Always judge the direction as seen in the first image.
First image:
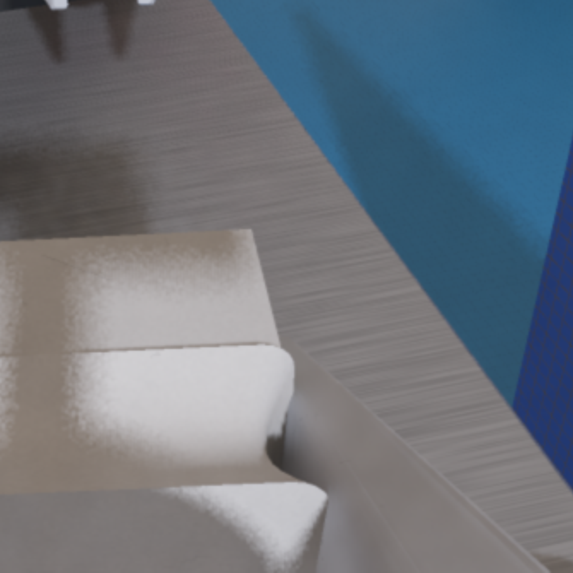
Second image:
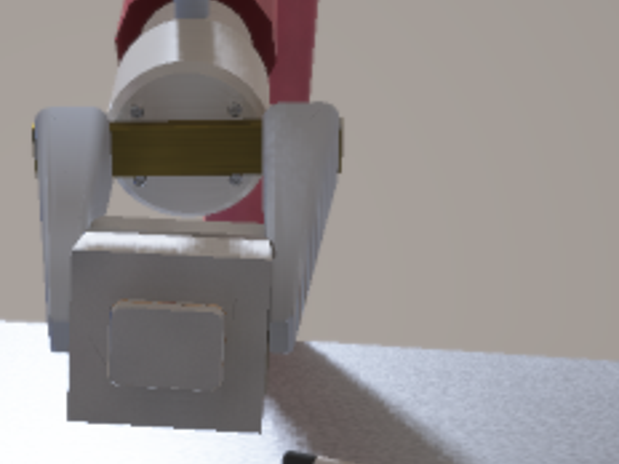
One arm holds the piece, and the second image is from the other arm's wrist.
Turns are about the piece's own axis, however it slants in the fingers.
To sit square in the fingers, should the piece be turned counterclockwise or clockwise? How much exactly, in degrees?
Clockwise, 3°
